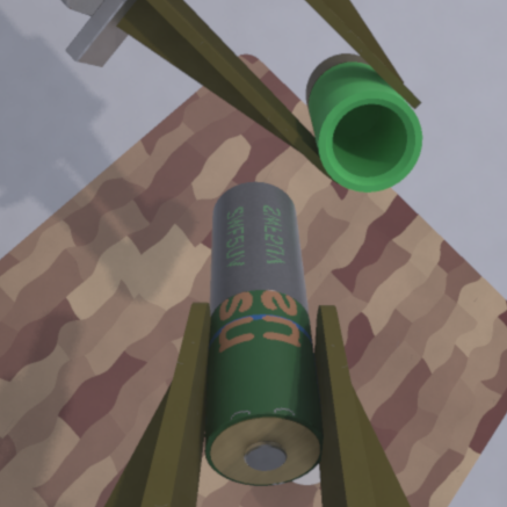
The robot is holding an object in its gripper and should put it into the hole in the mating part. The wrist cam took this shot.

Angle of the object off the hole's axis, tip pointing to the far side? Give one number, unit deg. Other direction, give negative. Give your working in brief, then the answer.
Tip at (254, 216)
50 mm back along its center line: (261, 365)
If it were straight, that would be at (250, 313)
The difference has a component of 57.8 px to the far side
At about 4.58 px/mm, that's 57.8 / 4.58 = 12.6 mm
Its rear end leans asin(12.6 / 50) = 15° that way, so its tip points to the near side
So: -15
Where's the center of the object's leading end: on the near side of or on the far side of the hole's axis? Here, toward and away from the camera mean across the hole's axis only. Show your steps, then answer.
Tip at (254, 216), hole at (370, 143)
Gap along the axis ≈ 28.9 mm
Pushed straight in, it lands at (255, 179)
Its miss has a component of 10.7 px to the far side
Scale that way ≈ 3.36 px/mm
Offset = 10.7 / 3.36 = 3.2 mm
So: Far side
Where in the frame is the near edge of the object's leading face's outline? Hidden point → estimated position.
(244, 182)
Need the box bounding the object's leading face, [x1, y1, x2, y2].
[212, 180, 295, 248]
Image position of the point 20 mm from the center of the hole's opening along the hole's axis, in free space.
(381, 163)
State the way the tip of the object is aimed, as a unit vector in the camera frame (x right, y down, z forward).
[-0.05, -0.62, 0.78]
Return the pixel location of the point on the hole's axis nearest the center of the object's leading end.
(386, 174)
